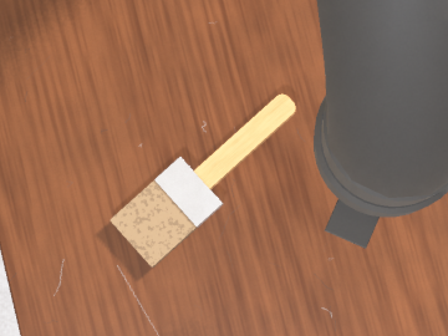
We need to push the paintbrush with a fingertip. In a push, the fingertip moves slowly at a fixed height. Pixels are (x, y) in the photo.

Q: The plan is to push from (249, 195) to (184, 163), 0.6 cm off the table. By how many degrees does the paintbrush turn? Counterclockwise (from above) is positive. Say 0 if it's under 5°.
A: 26

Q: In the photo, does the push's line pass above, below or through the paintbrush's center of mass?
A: Above it

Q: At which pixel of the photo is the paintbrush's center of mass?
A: (196, 185)

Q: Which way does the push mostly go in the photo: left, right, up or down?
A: left
